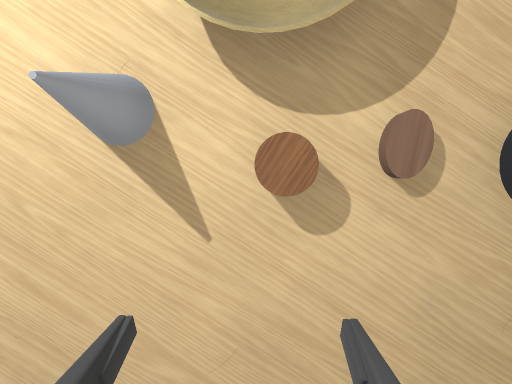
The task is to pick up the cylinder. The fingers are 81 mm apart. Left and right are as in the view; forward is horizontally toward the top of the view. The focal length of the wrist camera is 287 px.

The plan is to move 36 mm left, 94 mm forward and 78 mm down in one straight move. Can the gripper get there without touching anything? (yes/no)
yes

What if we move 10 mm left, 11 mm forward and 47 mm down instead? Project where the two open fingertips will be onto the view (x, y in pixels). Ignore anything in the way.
(154, 258) and (299, 260)

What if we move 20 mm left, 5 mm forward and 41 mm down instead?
(132, 273) and (282, 274)

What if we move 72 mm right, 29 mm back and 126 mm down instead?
(288, 276) and (386, 277)

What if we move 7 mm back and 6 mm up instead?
(129, 350) and (344, 354)

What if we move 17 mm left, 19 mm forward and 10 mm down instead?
(105, 267) and (295, 269)

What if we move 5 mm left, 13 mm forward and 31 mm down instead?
(152, 265) and (314, 267)
